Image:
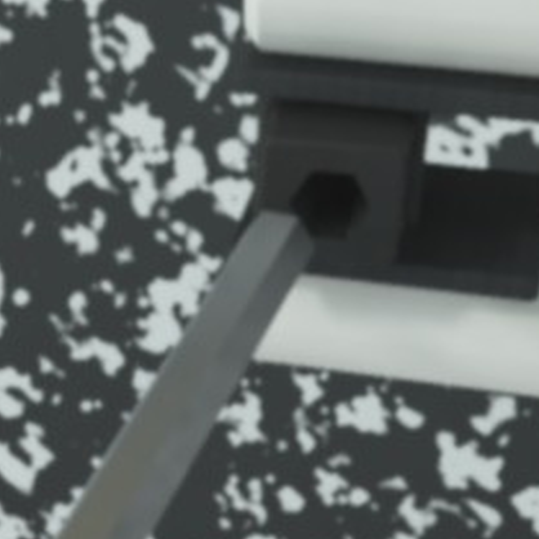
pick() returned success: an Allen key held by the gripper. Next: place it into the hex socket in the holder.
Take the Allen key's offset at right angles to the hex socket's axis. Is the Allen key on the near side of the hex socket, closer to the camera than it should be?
No
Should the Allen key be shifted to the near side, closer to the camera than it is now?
Yes
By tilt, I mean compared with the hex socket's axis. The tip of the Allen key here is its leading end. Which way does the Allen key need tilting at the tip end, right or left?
Left
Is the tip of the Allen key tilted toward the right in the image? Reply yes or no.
yes
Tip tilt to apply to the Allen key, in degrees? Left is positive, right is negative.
+10.6°
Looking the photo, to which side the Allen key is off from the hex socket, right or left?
Left
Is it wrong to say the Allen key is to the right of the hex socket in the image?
Yes
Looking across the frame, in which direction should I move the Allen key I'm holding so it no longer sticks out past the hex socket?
To the right.
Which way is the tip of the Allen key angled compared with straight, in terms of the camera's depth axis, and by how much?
Toward the camera, 8.6°
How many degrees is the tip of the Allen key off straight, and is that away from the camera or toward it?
8.6°, toward the camera
